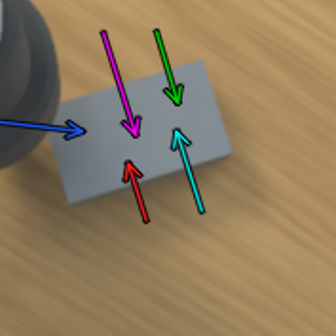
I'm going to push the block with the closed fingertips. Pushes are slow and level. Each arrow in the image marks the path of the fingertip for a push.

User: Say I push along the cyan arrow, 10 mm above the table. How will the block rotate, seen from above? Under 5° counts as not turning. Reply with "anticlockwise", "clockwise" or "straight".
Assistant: anticlockwise
